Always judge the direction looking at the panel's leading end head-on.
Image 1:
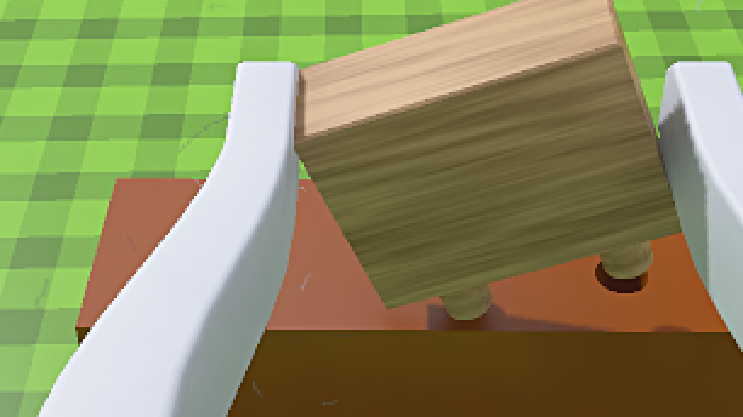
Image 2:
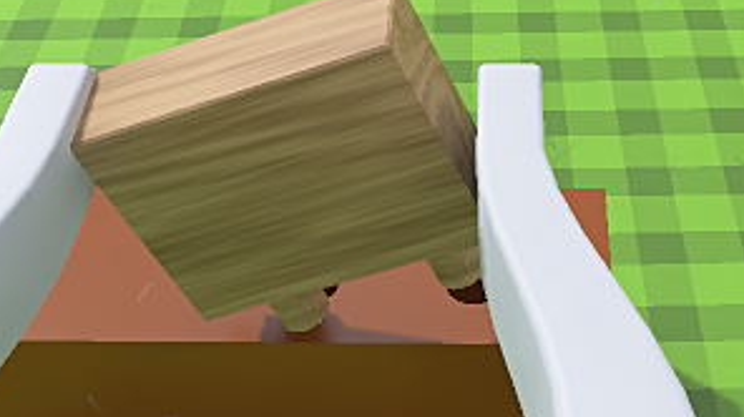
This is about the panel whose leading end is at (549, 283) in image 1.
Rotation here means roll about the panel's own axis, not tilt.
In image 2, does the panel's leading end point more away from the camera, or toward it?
away
